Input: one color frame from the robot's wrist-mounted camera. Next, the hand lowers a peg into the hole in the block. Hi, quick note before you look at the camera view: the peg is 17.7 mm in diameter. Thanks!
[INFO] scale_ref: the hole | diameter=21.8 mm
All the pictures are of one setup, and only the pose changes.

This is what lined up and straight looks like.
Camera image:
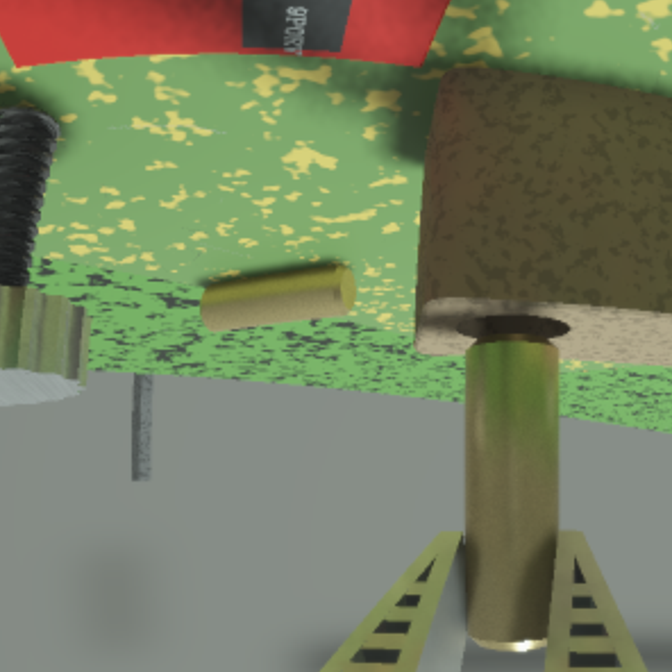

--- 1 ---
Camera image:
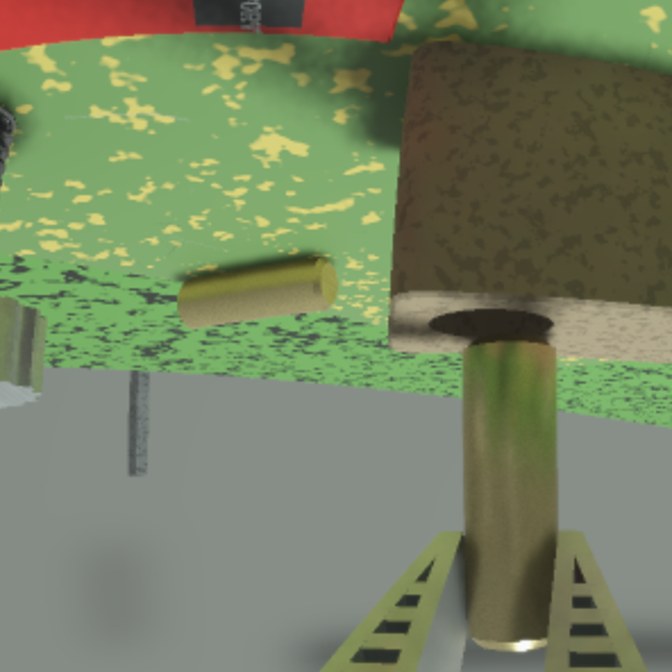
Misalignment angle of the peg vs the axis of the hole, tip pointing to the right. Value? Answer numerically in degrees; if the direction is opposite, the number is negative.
-1

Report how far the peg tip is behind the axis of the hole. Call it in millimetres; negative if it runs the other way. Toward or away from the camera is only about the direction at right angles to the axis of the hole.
+10.2

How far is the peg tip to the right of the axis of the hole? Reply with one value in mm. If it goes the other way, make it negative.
+3.4

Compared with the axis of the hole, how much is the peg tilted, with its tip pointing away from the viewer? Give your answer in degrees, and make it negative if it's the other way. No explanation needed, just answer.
+1
